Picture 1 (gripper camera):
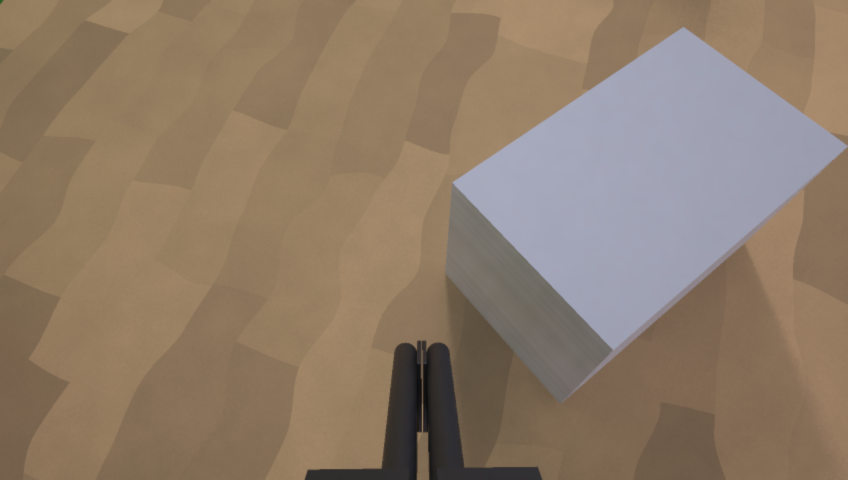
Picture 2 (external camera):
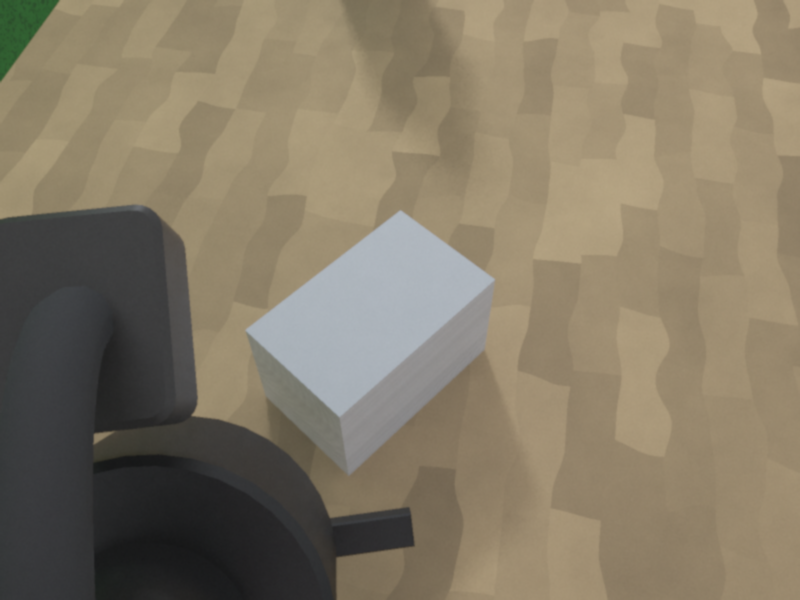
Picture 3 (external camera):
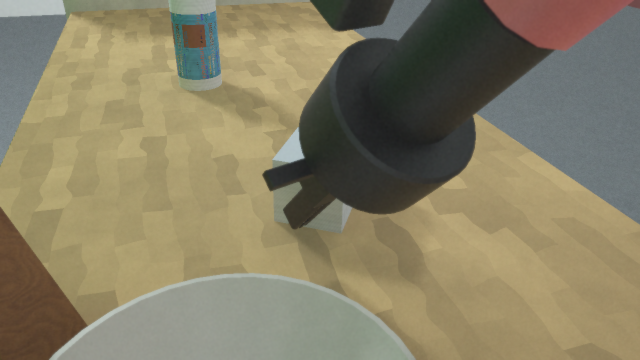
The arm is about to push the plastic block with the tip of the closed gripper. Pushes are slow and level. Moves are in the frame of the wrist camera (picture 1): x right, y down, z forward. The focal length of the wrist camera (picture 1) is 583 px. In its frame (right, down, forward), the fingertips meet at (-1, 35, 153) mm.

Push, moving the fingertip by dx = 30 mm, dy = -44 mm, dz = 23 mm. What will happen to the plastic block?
It slides, and turns clockwise by about 20° (seen from above).

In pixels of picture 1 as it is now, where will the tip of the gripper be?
(521, 210)

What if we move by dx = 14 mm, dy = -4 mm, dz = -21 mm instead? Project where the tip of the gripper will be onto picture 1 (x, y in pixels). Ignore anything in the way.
(485, 374)

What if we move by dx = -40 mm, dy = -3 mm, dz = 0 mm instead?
(269, 363)
